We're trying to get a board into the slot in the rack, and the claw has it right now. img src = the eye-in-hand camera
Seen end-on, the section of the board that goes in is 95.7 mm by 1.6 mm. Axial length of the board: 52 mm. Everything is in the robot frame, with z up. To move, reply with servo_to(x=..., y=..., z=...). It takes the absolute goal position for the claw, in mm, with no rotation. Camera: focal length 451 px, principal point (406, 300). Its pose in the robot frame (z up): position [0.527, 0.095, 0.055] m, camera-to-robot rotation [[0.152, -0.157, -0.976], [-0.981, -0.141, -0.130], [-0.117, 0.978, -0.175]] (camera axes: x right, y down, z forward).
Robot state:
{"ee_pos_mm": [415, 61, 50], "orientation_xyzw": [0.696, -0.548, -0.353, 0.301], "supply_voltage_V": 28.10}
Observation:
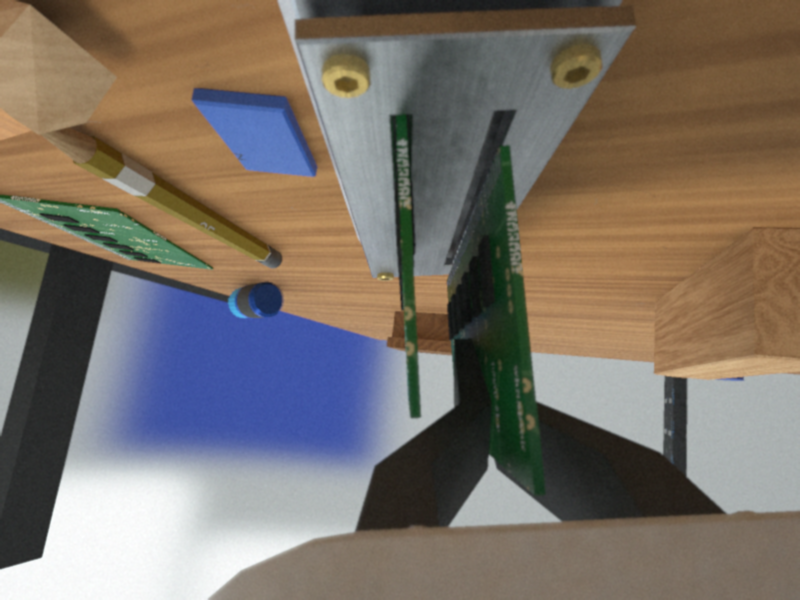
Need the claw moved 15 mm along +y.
servo_to(x=415, y=76, z=50)

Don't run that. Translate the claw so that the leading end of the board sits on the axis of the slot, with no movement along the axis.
servo_to(x=415, y=61, z=50)

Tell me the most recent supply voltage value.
28.10 V
